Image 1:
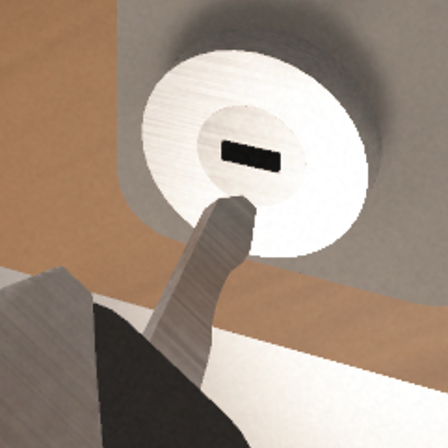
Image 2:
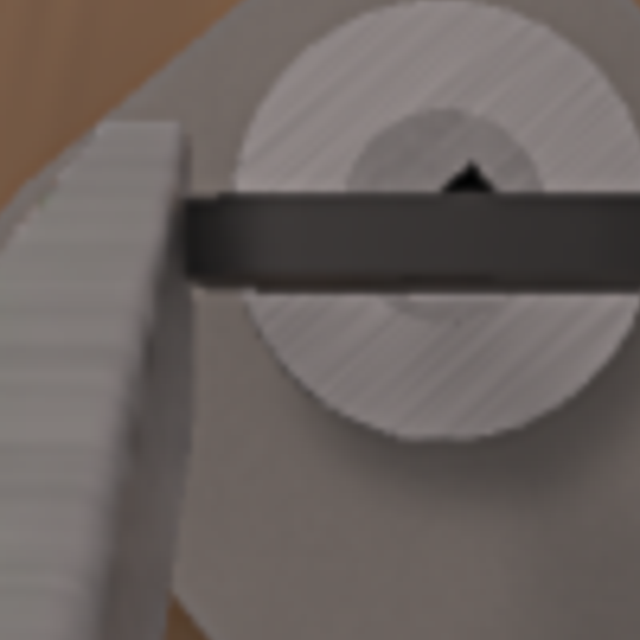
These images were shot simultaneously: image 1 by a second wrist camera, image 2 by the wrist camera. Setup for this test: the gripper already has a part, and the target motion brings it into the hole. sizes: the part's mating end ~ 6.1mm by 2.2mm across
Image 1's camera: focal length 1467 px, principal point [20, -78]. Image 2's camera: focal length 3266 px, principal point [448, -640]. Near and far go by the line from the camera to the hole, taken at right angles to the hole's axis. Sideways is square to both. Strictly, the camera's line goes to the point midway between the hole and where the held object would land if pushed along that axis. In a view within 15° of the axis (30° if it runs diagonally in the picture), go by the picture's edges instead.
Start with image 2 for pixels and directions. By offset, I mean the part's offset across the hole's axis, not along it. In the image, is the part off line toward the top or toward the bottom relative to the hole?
Toward the bottom
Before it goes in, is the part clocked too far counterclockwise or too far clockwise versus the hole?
clockwise
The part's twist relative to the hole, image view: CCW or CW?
CW
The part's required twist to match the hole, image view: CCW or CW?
CCW
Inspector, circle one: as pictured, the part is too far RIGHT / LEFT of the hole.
Left
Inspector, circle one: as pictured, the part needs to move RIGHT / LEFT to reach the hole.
Right
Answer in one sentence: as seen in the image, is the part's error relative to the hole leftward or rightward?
Its error is leftward.
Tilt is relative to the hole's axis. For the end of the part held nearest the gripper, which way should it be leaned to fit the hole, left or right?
right
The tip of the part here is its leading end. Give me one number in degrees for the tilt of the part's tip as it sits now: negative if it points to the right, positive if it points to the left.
-4.6°
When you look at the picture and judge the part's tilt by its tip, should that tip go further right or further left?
The tip should go further left.
